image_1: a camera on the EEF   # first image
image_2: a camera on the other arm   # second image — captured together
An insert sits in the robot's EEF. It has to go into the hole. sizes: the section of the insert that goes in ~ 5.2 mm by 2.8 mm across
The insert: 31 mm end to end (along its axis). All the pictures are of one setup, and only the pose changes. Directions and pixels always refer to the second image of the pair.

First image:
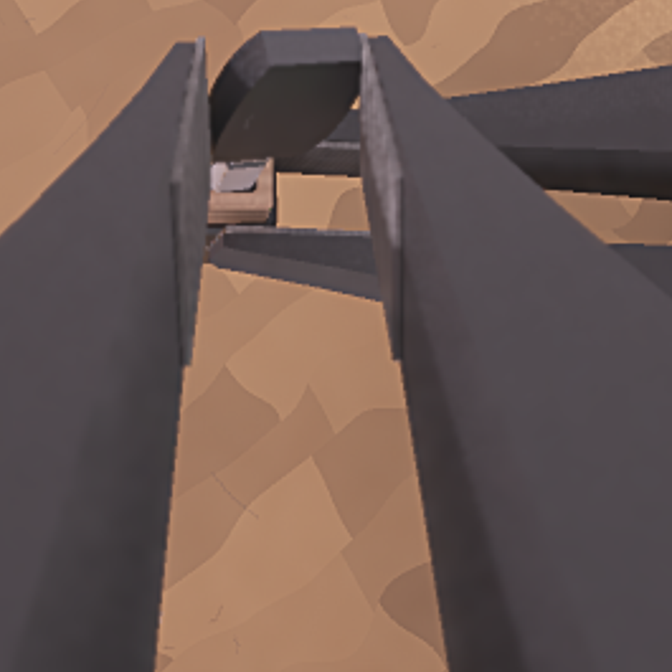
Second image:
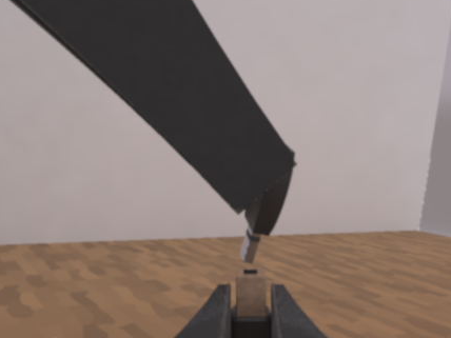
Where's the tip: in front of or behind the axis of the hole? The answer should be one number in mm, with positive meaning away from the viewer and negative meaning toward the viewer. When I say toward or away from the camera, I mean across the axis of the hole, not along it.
1

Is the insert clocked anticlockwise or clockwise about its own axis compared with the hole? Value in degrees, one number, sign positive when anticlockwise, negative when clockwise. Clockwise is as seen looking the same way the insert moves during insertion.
11

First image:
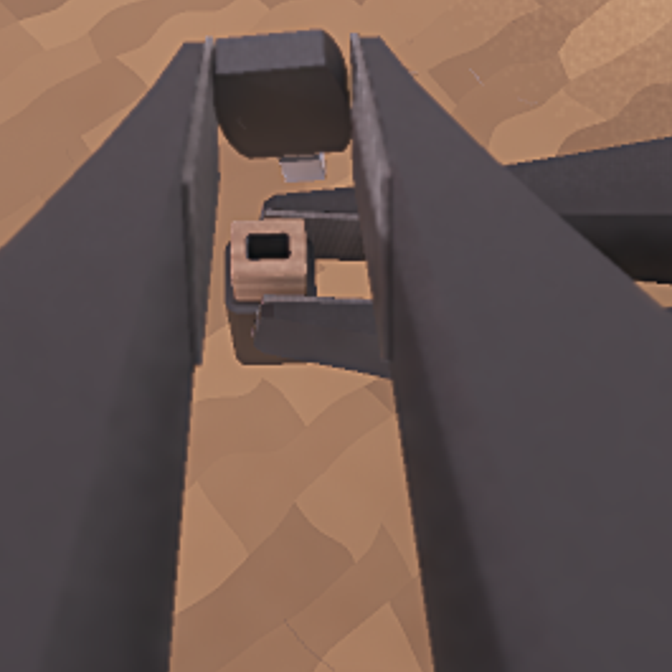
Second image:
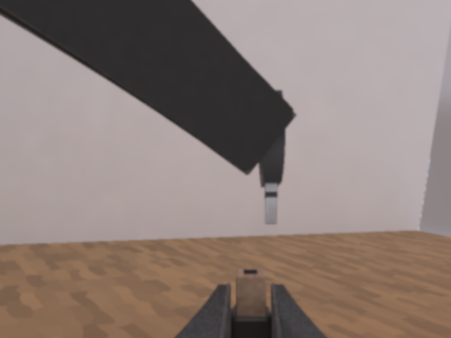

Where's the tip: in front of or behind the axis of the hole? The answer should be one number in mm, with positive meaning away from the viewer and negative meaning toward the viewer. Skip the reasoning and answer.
-5

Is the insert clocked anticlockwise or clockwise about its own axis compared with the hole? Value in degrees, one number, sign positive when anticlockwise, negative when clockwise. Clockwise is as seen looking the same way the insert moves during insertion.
0

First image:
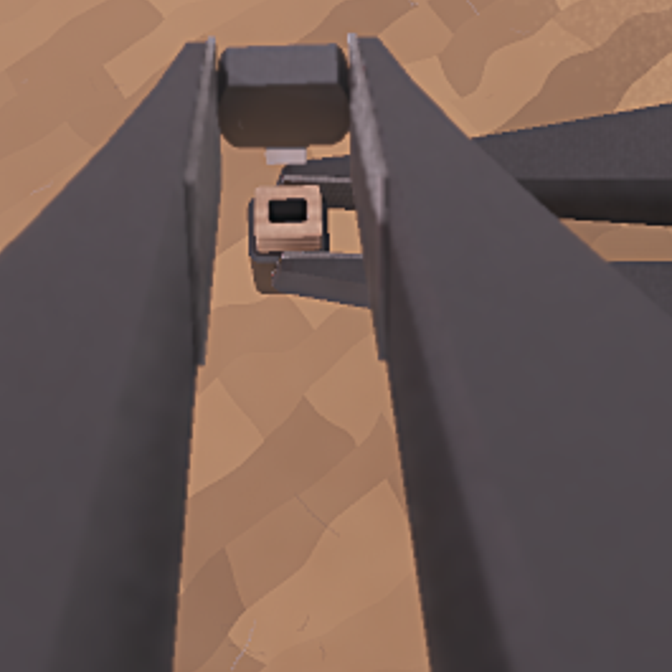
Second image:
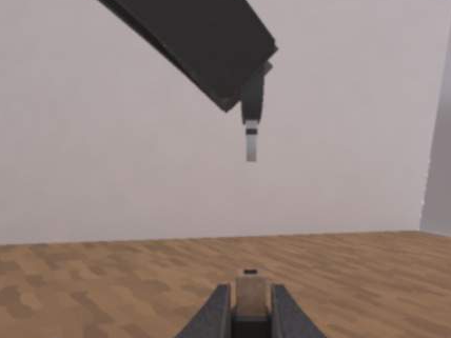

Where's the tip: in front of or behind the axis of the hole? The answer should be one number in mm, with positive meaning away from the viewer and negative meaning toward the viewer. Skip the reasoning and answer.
0

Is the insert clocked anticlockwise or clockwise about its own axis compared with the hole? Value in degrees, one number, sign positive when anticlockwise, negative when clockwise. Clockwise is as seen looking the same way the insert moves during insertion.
0

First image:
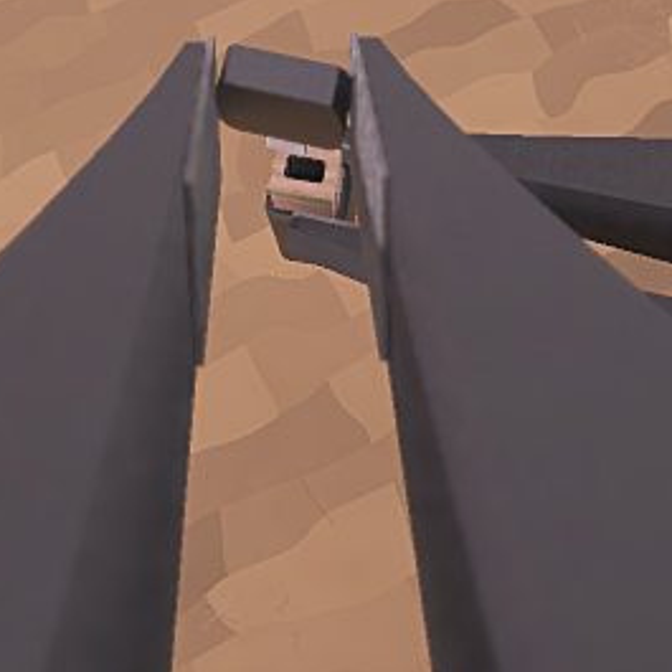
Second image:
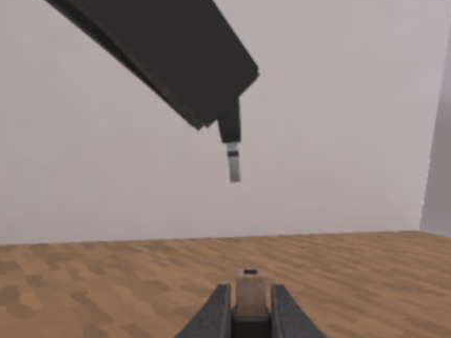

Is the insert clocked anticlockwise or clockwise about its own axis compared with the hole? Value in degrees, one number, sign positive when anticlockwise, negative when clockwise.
-2
